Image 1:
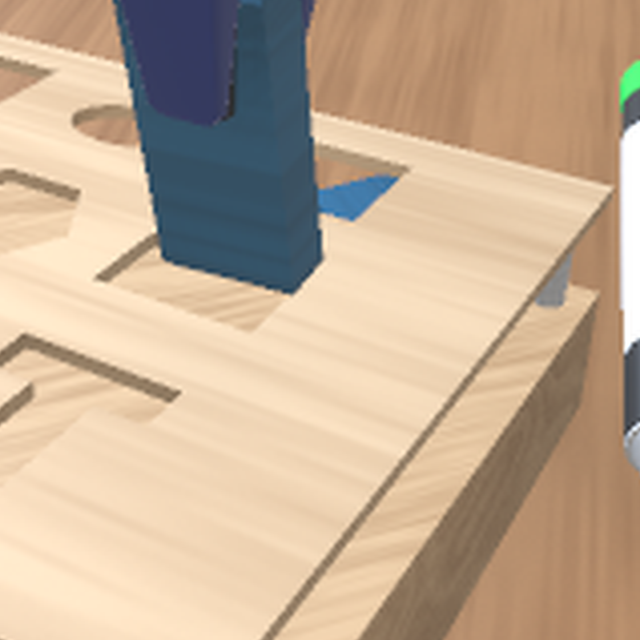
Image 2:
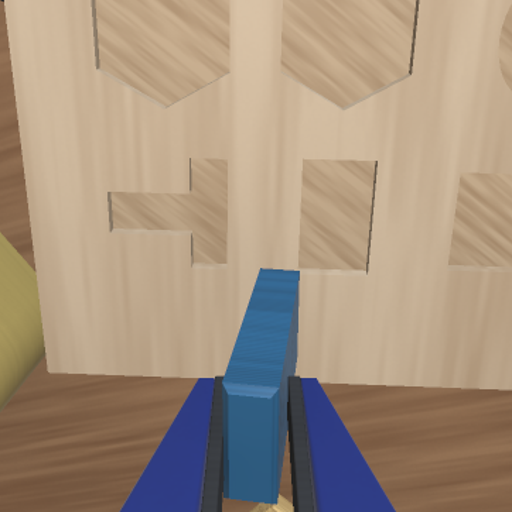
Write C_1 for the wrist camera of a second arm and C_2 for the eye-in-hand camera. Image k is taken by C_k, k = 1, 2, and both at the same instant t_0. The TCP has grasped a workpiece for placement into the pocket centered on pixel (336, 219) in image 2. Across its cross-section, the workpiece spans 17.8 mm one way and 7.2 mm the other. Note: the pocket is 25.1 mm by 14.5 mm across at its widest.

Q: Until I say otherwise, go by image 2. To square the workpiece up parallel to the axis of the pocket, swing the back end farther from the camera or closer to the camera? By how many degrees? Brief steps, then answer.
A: If it were straight, the workpiece would be seen about 32° from end-on
It's seen about 29° from end-on
Its back end leans 32 - 29 = 3° closer to the camera, so its tip points farther from the camera
Answer: Farther, 3°
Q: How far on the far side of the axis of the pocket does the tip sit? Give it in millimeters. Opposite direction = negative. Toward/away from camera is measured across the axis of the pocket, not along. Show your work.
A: Image 2: tip at (279, 310), pocket at (336, 219)
Image 1: tip at (243, 267), pocket at (198, 279)
Let g be the gap along the axis, d the offset away from image 2's camera, and s the offset to the right in image 2
s ≈ -12.8 mm
In image 2 it looks 14.3 mm out along the axis: 0.41 g + 0.91 d + 0.13 s = 14.3
In image 1 it looks 1.3 mm out along the axis: 0.85 g - 0.23 d + 0.48 s = 1.3
Solving: g = 12.0 mm, d = 12.1 mm
Answer: 12.1
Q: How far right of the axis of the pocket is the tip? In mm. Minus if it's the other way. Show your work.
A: Tip at (279, 310), pocket at (336, 219)
Gap along the axis ≈ 12.1 mm
Pushed straight in, it lands at (279, 278)
Its miss has a component of 62.8 px left
Scale that way ≈ 4.9 px/mm
Offset = 62.8 / 4.9 = 12.8 mm
Answer: -12.8
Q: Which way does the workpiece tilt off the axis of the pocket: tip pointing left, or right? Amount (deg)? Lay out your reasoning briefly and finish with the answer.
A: Tip at (279, 310)
30 mm back along its center line: (256, 418)
If it were straight, that would be at (280, 430)
The difference has a component of 22.1 px left
At about 7.23 px/mm, that's 22.1 / 7.23 = 3.1 mm
Its back end leans asin(3.1 / 30) = 6° that way, so its tip points right
Answer: Right, 6°
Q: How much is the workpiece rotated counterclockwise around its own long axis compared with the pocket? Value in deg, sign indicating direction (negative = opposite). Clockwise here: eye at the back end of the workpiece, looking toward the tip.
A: 1
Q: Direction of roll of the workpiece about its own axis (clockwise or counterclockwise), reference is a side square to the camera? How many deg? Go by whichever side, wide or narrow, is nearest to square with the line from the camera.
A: Counterclockwise, 10°
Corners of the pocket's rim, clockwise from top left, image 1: (91, 278), (153, 232), (306, 280), (250, 333)
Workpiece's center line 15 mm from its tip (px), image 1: (227, 156)
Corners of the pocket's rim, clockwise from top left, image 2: (302, 158), (377, 160), (367, 276), (297, 273)
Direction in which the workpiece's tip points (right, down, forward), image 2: [0.14, -0.25, 0.96]
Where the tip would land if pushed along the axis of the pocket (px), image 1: (243, 350)
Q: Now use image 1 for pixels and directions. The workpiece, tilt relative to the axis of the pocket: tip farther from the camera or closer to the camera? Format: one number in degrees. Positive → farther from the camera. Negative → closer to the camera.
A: 4
